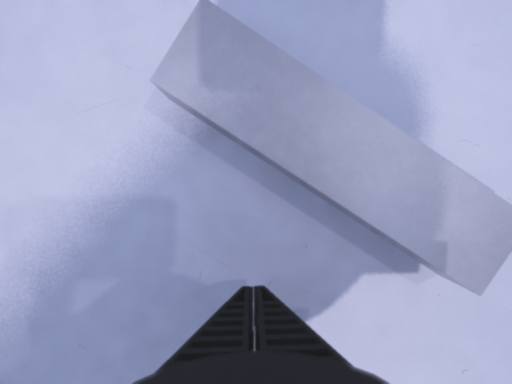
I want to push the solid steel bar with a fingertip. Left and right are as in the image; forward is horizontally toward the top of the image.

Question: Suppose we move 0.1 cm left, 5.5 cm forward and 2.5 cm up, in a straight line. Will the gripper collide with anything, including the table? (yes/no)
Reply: no
